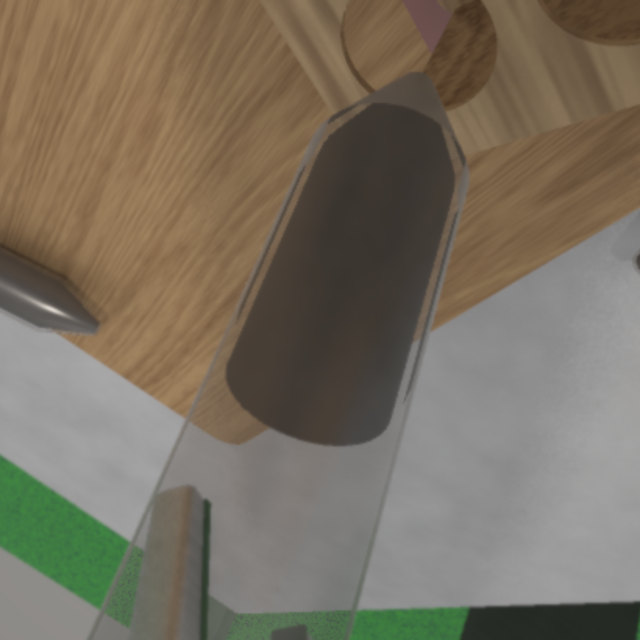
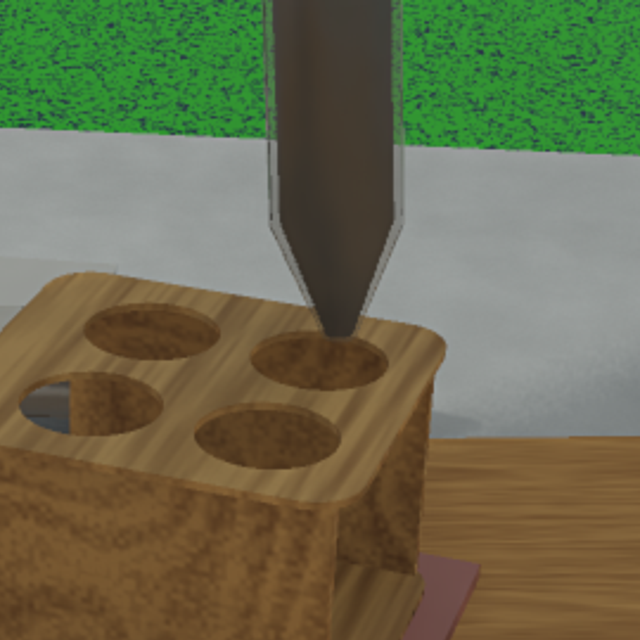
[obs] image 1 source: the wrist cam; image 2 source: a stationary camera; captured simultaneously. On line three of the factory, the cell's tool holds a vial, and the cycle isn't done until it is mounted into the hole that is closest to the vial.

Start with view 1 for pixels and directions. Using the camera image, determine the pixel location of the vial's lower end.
[415, 88]
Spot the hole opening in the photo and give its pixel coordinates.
[416, 45]
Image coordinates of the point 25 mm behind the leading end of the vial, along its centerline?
[384, 176]
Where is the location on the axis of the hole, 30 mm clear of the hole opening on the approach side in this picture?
[359, 151]
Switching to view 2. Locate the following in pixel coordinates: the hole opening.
[319, 359]
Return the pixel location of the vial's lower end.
[339, 336]
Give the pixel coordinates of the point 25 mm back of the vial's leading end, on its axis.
[336, 221]
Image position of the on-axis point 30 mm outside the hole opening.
[327, 223]
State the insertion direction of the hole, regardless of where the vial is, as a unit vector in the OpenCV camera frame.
[-0.04, 0.86, 0.50]
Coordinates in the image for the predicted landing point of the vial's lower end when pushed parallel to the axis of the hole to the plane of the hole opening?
[338, 349]
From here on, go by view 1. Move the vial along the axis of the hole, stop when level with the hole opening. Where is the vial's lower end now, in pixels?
[420, 78]
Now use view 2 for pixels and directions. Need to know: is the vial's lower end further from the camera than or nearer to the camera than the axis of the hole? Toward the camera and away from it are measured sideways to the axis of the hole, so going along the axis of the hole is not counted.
further
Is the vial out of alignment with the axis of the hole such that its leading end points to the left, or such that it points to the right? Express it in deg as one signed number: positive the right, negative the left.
+5
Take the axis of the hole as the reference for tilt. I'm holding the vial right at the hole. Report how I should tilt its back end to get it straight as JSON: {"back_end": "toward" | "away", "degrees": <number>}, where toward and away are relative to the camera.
{"back_end": "toward", "degrees": 3}
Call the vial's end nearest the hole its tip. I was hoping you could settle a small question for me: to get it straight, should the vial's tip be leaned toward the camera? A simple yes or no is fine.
No
